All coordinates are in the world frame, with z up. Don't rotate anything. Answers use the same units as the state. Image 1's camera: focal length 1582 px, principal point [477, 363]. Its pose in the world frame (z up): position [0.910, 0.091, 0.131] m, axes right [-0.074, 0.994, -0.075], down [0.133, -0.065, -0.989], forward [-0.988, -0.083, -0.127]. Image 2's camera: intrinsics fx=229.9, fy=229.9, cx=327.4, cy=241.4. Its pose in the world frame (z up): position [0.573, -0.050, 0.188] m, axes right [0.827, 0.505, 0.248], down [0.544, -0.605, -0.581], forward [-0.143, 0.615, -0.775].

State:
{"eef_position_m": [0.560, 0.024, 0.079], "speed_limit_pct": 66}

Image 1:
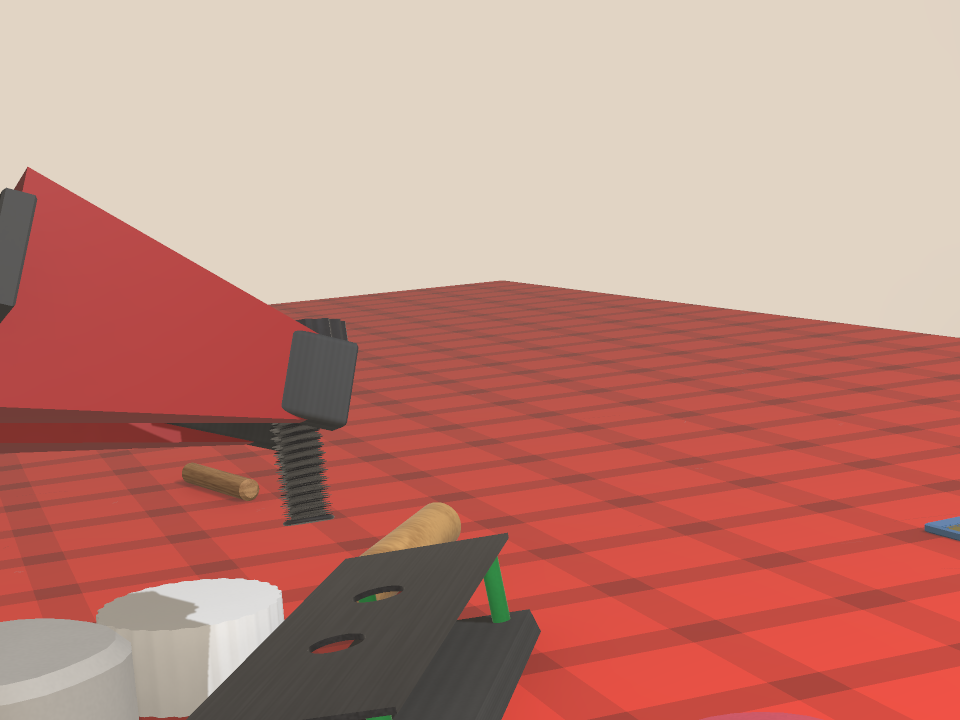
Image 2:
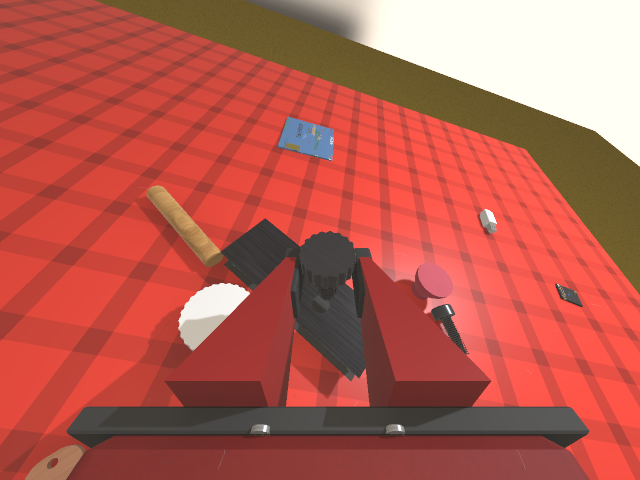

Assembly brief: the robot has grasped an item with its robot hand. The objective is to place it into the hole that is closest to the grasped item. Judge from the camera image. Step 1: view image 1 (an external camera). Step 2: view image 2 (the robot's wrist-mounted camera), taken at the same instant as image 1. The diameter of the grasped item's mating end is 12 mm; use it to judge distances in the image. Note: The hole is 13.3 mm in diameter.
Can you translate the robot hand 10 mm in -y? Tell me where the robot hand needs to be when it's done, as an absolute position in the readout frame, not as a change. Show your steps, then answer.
Now at [0.560, 0.024, 0.079]
Move by [0.000, -0.010, 0.000]
x: 0.560 + 0.000 = 0.560
y: 0.024 - 0.010 = 0.014
z: 0.079 + 0.000 = 0.079
So: [0.560, 0.014, 0.079]

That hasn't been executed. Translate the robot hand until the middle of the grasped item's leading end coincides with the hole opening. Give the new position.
[0.560, 0.028, 0.051]
